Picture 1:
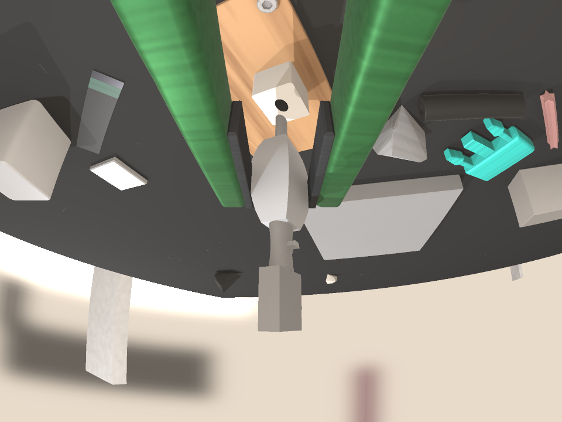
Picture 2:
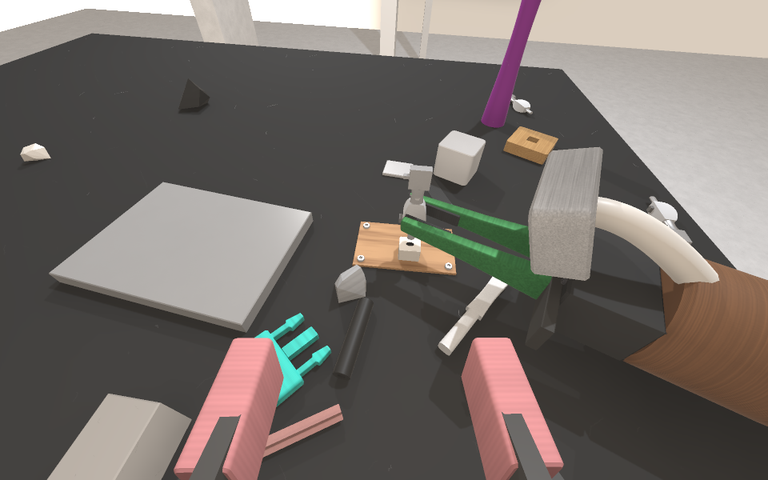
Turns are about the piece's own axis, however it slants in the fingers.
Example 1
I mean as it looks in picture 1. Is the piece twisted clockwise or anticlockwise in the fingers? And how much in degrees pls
Anticlockwise, 24.6°
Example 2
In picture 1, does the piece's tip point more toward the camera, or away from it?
Away
